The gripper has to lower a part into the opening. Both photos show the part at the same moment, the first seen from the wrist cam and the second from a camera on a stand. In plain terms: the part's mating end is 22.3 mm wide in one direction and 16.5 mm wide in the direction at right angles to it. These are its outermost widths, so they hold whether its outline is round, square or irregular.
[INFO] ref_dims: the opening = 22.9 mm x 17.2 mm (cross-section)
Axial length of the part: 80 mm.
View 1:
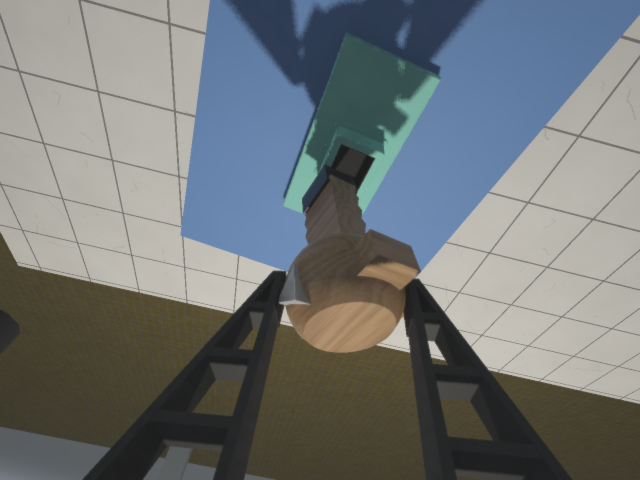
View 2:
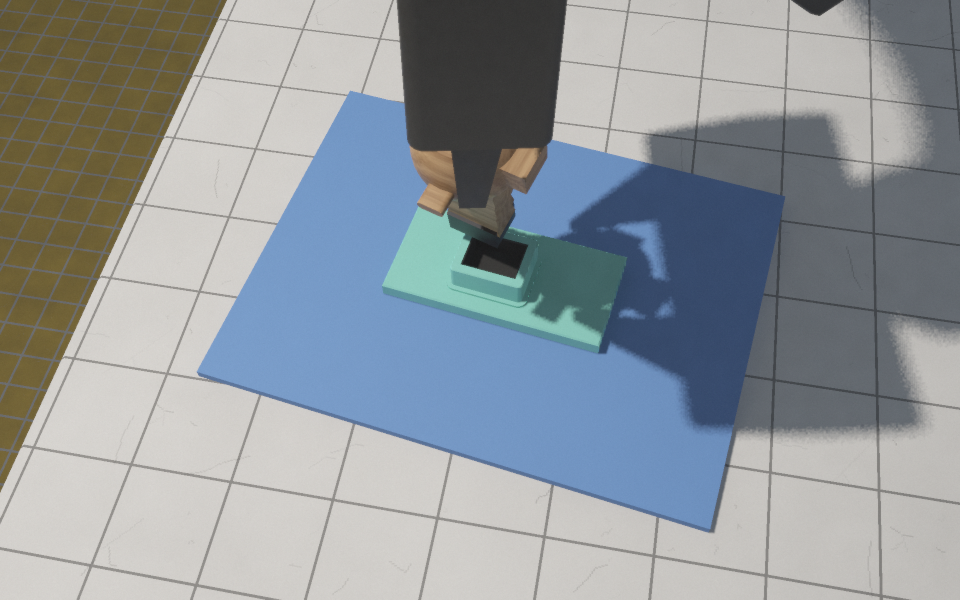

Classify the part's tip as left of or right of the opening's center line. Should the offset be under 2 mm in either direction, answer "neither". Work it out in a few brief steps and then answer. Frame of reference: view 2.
Tip at (483, 222), opening at (494, 254)
Gap along the axis ≈ 9.1 mm
Pushed straight in, it lands at (483, 235)
Its miss has a component of 11.0 px left
Scale that way ≈ 2.36 px/mm
Offset = 11.0 / 2.36 = 4.7 mm
Answer: Left

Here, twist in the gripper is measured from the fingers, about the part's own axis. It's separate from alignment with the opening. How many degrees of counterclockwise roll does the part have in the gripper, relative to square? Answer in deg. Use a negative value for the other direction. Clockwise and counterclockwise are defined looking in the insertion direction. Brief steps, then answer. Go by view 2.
Across its tip, its midline runs from (461, 212) to (505, 232)
Square in the fingers, that would run from (458, 225) to (508, 220)
So it's rolled about 32° clockwise
Answer: -32

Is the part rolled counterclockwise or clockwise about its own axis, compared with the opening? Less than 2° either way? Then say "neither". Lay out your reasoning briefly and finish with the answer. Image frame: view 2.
Across its tip, its midline runs from (461, 212) to (505, 232)
Matched to the opening, that would run from (459, 216) to (507, 229)
So it's rolled about 10° clockwise
Answer: Clockwise

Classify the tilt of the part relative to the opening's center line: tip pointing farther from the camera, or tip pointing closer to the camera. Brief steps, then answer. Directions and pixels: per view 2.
If it were straight, the part would be seen about 37° from end-on
It's seen about 26° from end-on
Its tail end leans 37 - 26 = 11° closer to the camera, so its tip points farther from the camera
Answer: Farther

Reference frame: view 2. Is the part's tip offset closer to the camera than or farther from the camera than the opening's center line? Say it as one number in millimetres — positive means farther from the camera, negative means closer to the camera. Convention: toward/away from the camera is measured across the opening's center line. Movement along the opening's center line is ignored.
9.9

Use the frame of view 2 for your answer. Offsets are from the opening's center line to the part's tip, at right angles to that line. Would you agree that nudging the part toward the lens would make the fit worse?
No
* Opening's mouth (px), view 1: (348, 171)
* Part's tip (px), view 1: (327, 187)
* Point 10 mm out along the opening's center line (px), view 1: (347, 181)
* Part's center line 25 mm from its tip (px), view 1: (332, 219)
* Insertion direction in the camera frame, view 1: [0.10, -0.63, 0.77]
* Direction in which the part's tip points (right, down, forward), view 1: [-0.08, -0.69, 0.72]
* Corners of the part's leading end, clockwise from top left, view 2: (469, 197), (514, 217), (496, 248), (452, 228)
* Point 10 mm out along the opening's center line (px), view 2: (494, 240)
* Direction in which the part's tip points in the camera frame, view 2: [0.08, 0.37, 0.93]
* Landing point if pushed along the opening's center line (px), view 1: (328, 178)

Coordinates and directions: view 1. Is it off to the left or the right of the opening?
left

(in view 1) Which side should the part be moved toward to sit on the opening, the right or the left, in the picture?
right
